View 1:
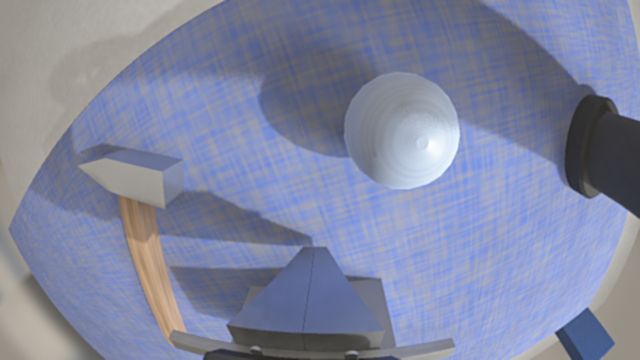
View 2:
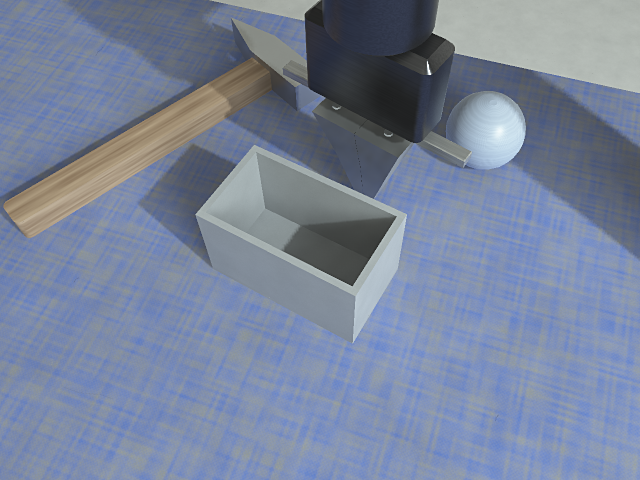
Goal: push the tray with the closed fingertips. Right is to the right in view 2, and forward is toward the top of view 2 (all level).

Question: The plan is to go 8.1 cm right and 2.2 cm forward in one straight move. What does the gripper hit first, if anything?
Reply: The ball
